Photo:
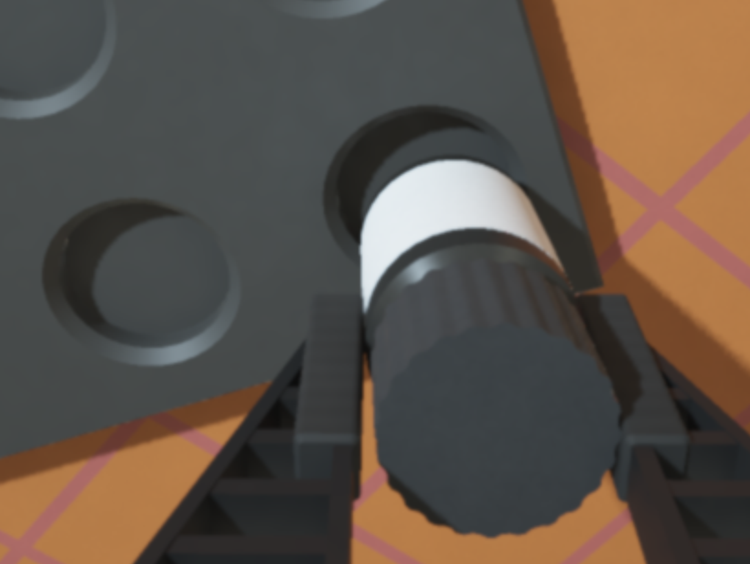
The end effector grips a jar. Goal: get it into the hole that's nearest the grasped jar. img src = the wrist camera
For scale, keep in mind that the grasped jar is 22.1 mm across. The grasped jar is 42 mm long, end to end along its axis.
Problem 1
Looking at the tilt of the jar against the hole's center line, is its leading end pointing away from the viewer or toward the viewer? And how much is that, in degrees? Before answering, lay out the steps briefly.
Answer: Leading end at (447, 230)
30 mm back along its center line: (479, 359)
If it were straight, that would be at (475, 389)
The difference has a component of 28.2 px toward the viewer
At about 8.29 px/mm, that's 28.2 / 8.29 = 3.4 mm
Its rear end leans asin(3.4 / 30) = 7° that way, so its leading end points away from the viewer
Final answer: 7 degrees away

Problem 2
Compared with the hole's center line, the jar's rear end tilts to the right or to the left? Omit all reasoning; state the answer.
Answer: Right

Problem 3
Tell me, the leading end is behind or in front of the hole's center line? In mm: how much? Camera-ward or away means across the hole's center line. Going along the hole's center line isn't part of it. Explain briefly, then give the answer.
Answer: Leading end at (447, 230), hole at (425, 199)
Gap along the axis ≈ 3.1 mm
Pushed straight in, it lands at (445, 218)
Its miss has a component of 21.7 px away from the viewer
Scale that way ≈ 6.69 px/mm
Offset = 21.7 / 6.69 = 3.2 mm
Final answer: 3.2 mm behind

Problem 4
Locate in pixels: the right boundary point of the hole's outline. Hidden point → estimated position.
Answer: (514, 185)

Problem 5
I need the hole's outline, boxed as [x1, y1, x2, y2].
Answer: [335, 117, 514, 275]

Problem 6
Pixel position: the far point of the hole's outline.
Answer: (437, 274)

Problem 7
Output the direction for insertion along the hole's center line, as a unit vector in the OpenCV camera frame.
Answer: [-0.01, -0.37, 0.93]
